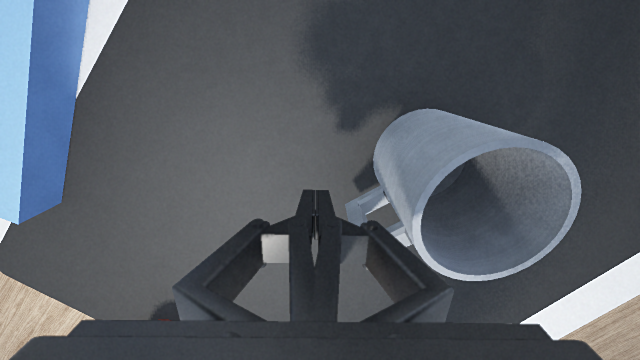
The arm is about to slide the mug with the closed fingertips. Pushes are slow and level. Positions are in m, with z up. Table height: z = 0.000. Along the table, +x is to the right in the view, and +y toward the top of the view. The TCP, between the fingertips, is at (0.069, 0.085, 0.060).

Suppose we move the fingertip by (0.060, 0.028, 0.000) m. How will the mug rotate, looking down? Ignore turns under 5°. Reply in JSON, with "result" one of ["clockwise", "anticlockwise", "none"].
{"result": "clockwise"}
